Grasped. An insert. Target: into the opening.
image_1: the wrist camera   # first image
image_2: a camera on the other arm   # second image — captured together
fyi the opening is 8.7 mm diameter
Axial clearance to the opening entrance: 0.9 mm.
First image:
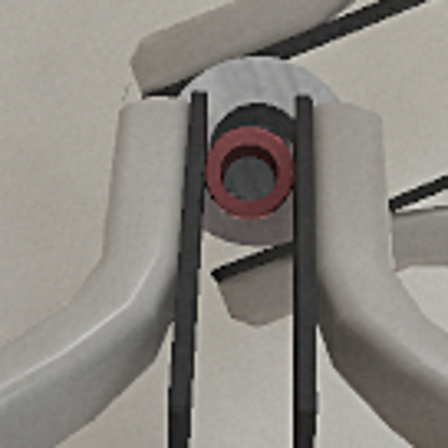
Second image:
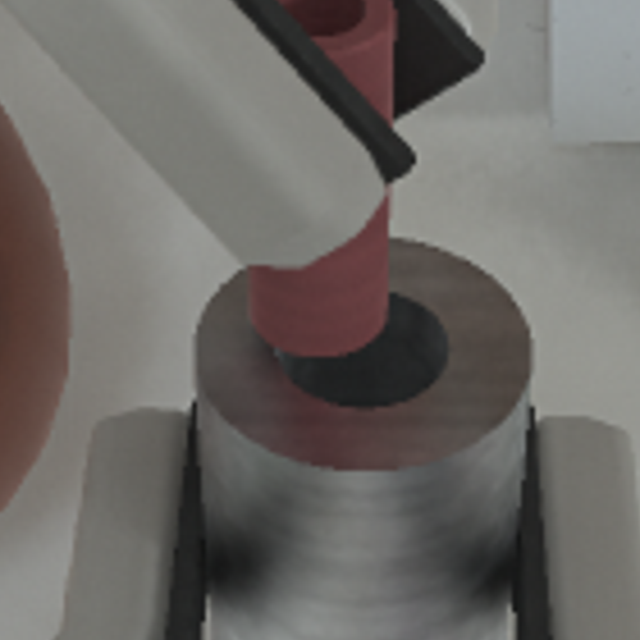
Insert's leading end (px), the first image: [249, 181]
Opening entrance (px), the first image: [257, 151]
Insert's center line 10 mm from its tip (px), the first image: [249, 177]
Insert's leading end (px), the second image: [318, 309]
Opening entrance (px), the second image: [363, 346]
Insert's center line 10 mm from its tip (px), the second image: [318, 159]
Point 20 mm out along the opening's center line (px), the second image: [368, 29]
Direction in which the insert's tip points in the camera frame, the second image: [-0.03, 0.87, 0.50]
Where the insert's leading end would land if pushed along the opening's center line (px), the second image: [318, 321]
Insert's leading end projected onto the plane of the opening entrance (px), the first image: [249, 182]
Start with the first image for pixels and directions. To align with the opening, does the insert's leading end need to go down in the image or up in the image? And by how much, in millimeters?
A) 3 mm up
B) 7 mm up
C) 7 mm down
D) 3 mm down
A
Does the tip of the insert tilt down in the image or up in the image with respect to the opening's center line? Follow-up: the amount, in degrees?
0 deg
